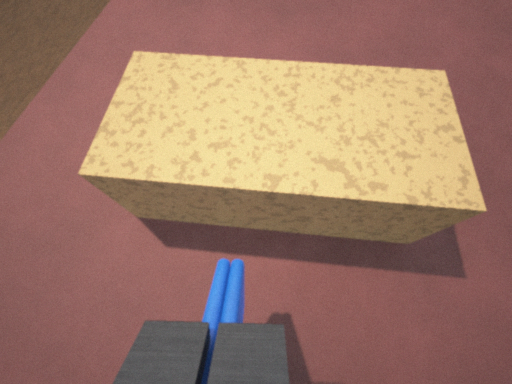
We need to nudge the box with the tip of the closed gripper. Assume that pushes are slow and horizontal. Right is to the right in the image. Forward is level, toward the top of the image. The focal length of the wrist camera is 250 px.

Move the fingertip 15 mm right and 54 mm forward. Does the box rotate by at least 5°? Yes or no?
No
